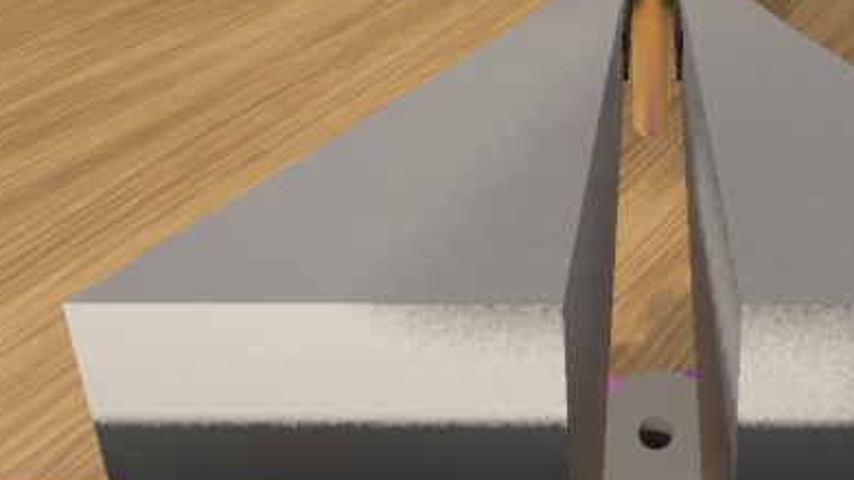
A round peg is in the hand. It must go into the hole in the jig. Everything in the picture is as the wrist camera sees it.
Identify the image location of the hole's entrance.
(655, 432)

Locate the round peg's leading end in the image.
(651, 136)

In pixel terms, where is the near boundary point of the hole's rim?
(655, 450)

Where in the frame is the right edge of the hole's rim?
(673, 432)

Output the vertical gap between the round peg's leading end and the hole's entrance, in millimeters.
75 mm

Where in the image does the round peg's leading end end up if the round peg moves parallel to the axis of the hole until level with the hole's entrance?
(651, 373)

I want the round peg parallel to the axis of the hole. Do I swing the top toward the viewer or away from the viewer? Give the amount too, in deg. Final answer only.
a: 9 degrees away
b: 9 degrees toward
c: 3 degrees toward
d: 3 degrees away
a

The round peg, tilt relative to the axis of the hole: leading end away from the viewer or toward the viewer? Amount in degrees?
Away, 9 degrees

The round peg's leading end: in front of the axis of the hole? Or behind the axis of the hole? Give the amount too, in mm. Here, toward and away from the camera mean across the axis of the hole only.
Behind, 14 mm

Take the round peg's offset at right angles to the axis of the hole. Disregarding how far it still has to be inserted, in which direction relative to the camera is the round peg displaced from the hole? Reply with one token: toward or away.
away

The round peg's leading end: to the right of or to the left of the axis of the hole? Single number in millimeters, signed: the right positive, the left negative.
-1

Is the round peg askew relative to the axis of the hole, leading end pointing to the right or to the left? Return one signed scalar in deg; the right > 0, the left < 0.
0

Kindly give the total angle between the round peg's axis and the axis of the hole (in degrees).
9 degrees
